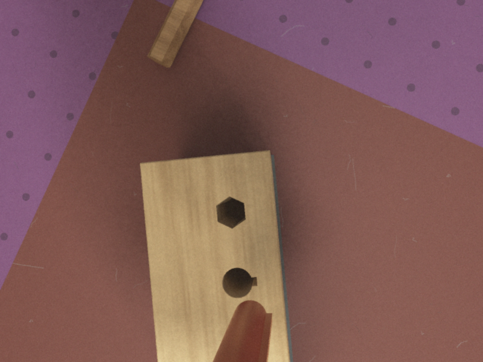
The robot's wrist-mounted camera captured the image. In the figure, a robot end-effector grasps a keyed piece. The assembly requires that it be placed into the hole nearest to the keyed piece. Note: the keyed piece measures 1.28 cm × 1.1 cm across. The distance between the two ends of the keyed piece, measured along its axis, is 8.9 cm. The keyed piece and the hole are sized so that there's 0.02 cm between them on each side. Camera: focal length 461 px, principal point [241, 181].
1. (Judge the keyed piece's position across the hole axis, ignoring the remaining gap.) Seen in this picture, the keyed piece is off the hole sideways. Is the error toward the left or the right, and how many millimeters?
Toward the right, 6.1 mm
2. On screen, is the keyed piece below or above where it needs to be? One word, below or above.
below
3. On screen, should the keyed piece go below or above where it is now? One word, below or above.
above
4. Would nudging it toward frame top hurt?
No
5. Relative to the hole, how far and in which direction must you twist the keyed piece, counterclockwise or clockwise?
Twist it 6° counterclockwise.
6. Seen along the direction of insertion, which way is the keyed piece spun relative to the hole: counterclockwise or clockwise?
It's spun clockwise.
